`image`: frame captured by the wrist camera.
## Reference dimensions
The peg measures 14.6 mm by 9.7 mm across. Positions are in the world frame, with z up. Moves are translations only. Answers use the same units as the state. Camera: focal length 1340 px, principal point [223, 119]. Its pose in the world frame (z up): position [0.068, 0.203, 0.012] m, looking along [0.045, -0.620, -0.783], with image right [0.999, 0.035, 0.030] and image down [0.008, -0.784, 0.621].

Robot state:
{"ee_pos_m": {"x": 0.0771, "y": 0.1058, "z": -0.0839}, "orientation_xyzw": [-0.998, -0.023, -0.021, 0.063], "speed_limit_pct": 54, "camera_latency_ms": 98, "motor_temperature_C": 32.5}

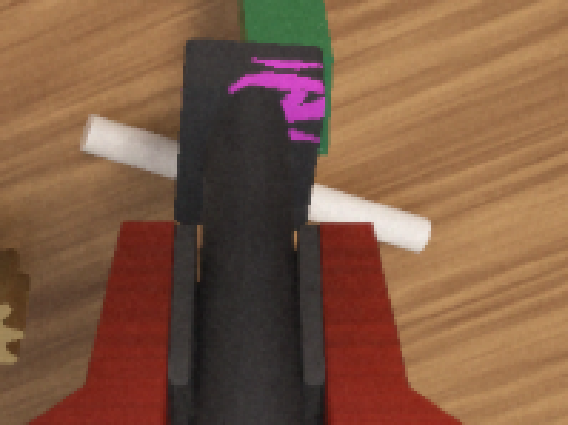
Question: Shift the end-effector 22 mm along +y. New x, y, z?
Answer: {"x": 0.0771, "y": 0.1278, "z": -0.0839}
